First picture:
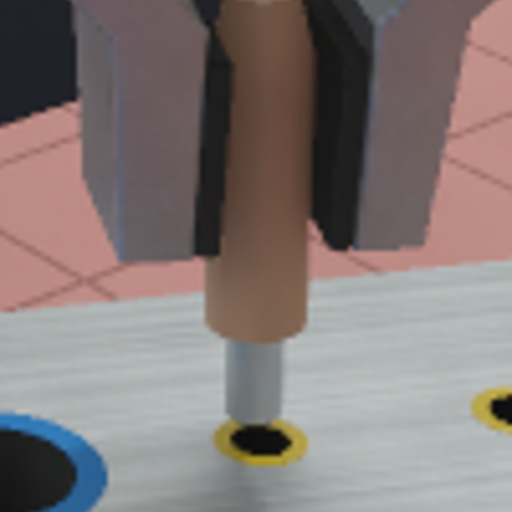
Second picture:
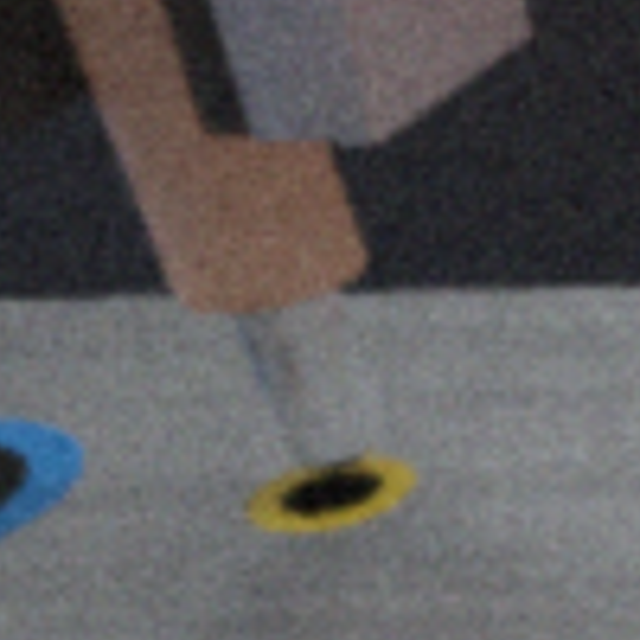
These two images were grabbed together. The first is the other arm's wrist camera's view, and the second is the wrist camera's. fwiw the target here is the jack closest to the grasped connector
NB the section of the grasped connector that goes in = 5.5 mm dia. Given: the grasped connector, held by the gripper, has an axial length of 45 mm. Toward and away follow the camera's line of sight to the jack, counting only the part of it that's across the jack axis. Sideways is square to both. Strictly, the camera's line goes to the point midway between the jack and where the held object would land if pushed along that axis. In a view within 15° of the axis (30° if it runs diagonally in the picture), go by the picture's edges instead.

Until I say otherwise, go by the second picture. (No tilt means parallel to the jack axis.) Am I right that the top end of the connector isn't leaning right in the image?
Yes

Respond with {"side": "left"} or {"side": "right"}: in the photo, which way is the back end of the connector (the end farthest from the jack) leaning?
{"side": "left"}

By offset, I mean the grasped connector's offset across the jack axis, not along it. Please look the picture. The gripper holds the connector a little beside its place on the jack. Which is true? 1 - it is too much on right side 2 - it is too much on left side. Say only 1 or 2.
1

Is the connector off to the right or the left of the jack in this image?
The right

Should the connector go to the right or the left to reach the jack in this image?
The left

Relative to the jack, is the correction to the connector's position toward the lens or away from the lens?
Toward the lens
